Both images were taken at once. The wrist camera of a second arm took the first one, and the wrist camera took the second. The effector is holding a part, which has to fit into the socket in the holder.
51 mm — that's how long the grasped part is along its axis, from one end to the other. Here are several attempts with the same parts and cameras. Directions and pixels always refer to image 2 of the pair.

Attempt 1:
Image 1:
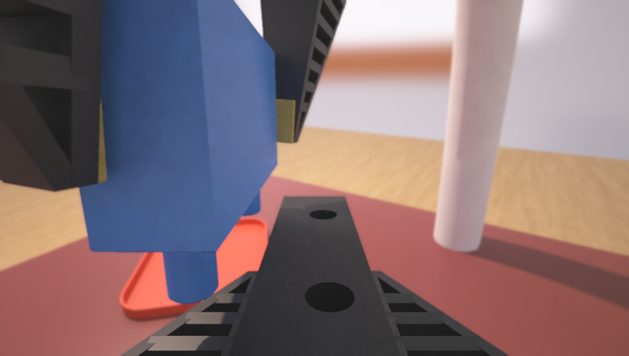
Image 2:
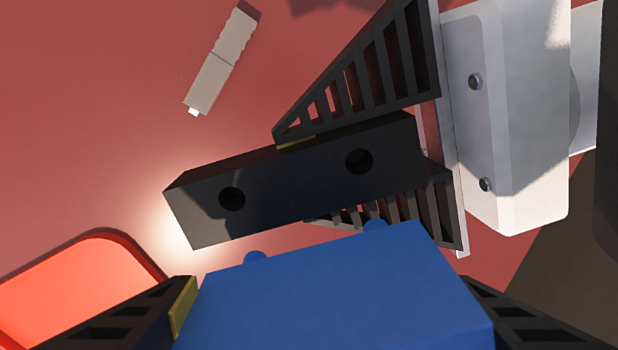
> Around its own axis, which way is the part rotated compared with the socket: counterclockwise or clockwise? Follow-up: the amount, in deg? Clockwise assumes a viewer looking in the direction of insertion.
0.5 deg clockwise
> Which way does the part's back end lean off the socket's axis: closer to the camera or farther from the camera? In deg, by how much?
0.0 deg
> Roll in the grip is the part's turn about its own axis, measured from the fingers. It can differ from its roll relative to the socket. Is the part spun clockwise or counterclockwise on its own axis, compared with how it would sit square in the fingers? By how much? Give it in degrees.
15.3 deg counterclockwise
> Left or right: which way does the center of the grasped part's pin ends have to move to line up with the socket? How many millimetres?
6.8 mm left
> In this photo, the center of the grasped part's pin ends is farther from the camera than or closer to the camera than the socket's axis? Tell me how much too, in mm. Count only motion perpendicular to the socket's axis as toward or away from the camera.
24.1 mm farther
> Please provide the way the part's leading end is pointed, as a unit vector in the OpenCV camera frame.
[-0.02, -0.36, 0.93]

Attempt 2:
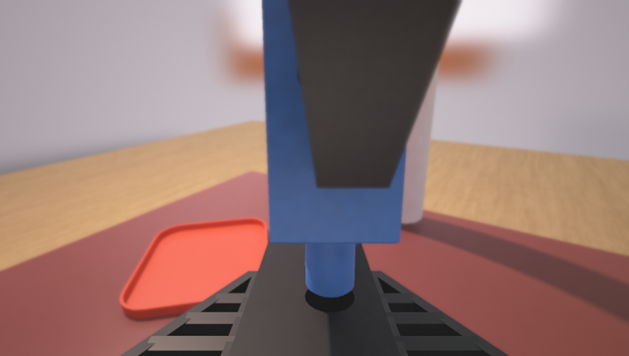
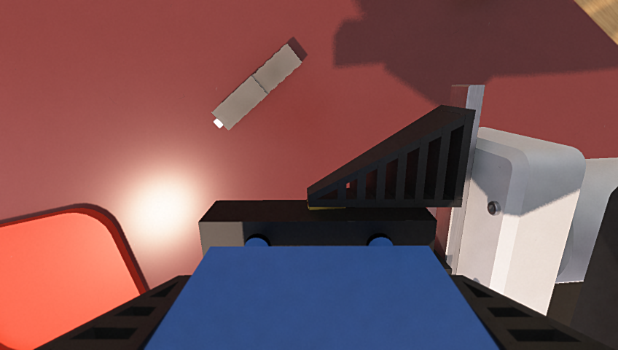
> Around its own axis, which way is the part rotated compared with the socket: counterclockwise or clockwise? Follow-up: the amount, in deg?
0.0 deg
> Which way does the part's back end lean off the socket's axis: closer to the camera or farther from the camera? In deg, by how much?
0.0 deg
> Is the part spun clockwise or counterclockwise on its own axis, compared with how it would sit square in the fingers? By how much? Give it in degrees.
0.0 deg
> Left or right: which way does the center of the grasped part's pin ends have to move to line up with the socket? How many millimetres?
0.0 mm
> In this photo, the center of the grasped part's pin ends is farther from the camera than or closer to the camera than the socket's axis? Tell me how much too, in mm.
0.0 mm
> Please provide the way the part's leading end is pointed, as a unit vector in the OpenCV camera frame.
[0.02, -0.30, 0.95]
